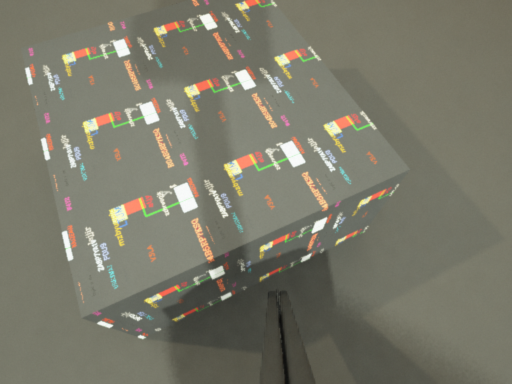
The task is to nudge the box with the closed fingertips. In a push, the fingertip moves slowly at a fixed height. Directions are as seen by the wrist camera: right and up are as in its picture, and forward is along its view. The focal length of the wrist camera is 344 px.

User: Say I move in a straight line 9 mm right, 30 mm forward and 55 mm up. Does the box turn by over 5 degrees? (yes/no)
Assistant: yes

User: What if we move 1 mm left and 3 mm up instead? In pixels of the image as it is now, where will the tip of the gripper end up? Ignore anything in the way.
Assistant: [274, 292]

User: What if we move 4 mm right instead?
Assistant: [286, 299]

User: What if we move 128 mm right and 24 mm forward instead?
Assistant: [508, 285]

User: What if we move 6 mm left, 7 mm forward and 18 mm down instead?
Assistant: [263, 331]
